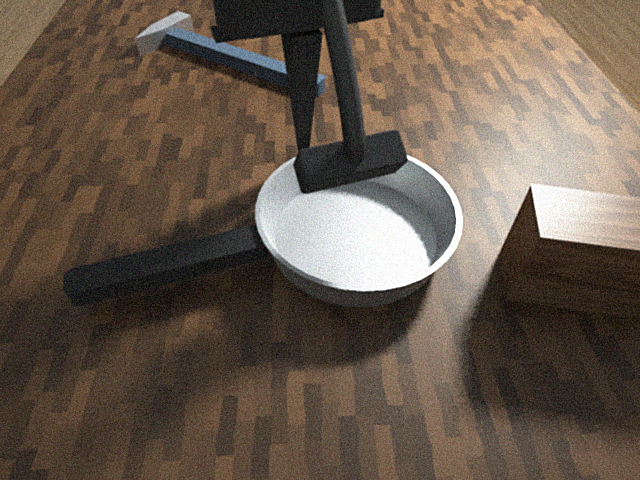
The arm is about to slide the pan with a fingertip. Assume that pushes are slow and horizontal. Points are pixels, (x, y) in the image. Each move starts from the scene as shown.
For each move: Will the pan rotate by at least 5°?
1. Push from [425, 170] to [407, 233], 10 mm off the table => Yes.
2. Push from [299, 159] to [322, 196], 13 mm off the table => No.
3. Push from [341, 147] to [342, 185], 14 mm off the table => No.
